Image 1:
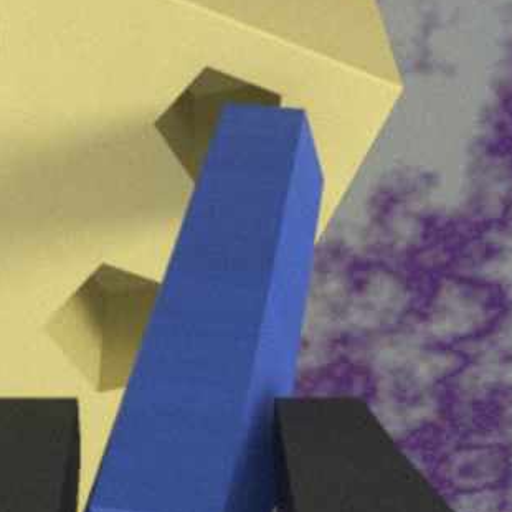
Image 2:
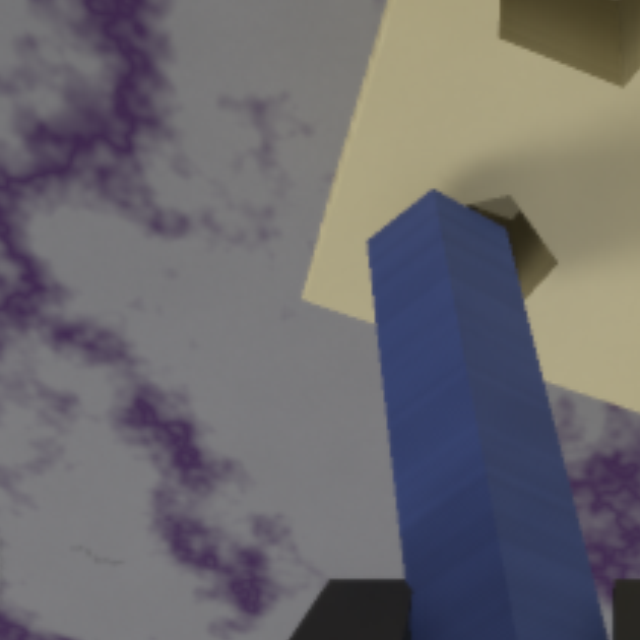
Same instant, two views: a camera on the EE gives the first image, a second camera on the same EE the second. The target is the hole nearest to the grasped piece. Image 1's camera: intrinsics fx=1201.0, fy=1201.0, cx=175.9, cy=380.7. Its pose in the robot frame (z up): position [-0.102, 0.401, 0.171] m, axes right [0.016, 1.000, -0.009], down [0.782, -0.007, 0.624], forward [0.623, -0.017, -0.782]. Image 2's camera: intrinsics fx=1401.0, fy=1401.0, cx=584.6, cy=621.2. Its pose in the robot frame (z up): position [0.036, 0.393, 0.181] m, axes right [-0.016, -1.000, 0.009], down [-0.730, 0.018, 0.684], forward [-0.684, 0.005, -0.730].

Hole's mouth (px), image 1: [221, 128]
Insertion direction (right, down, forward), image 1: [0.01, -0.62, 0.78]
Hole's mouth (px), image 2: [484, 258]
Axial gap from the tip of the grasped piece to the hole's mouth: 0.2 cm
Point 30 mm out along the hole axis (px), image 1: [228, 271]

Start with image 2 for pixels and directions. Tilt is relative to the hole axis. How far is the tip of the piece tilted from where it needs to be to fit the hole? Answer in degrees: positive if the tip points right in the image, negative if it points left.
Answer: -9°

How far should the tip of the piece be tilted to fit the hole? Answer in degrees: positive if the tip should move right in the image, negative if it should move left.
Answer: +9°
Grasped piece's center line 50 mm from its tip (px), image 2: [495, 573]
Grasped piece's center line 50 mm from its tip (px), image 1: [197, 414]
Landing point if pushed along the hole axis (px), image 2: [438, 241]

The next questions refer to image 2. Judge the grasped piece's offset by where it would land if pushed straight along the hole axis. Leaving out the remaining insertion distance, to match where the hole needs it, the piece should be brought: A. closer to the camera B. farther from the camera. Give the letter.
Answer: B

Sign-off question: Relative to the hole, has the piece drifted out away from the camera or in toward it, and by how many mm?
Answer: In toward the camera, 1 mm
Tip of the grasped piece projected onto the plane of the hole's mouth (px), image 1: [262, 145]
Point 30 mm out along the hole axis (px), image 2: [470, 419]

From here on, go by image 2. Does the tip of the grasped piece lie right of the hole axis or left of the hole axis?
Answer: Left

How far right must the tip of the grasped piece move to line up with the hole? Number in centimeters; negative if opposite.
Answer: 0.5

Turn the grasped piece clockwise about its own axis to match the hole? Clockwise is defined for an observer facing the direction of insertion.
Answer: Yes

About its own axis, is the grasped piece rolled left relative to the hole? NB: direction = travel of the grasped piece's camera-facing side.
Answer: Yes
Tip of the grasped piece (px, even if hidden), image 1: [263, 153]

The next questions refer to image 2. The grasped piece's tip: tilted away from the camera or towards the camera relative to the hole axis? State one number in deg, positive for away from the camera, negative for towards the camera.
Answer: -1
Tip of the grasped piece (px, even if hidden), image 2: [437, 251]
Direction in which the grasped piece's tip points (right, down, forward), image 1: [0.17, -0.58, 0.80]

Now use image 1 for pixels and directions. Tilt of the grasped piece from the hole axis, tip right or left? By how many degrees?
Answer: Right, 9 degrees

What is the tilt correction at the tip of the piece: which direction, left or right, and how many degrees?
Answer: Left, 9°
